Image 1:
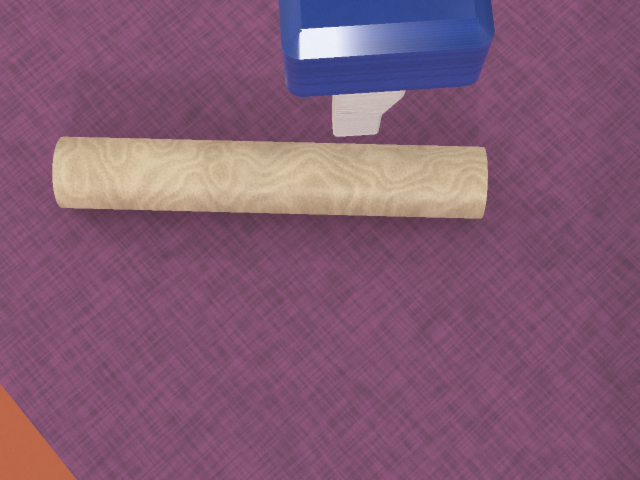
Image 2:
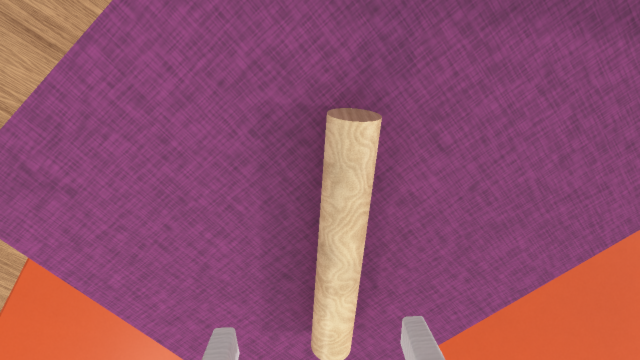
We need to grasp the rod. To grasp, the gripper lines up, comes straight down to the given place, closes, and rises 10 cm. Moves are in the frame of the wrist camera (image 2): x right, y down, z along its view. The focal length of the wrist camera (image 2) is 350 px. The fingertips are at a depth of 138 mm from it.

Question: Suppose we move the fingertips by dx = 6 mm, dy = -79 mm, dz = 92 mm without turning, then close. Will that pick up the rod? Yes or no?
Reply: Yes

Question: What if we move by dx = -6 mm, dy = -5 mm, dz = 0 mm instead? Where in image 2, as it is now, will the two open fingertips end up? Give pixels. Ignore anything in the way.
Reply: [221, 328] and [385, 319]

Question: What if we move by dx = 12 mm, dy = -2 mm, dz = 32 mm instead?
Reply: [277, 306] and [410, 298]

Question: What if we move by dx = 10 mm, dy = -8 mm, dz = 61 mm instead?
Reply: [281, 277] and [394, 270]
